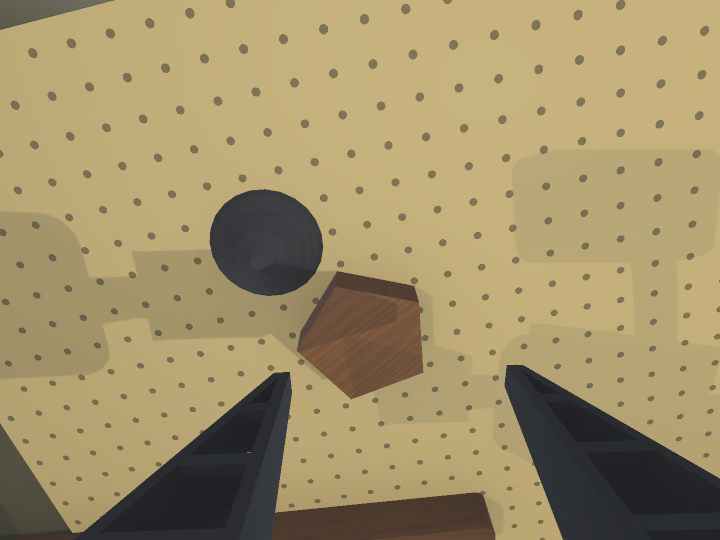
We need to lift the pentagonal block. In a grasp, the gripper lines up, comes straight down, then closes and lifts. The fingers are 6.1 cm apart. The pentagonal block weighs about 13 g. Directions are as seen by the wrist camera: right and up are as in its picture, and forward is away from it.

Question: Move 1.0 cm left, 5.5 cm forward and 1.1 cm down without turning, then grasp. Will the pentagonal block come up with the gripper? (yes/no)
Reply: no

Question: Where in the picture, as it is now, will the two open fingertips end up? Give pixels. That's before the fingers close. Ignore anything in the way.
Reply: (285, 376) and (436, 372)

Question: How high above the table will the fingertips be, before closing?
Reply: 0.5 cm

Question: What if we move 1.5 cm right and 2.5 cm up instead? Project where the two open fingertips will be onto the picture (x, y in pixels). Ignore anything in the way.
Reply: (343, 295) and (557, 288)

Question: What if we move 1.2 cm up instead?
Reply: (290, 339) and (505, 332)
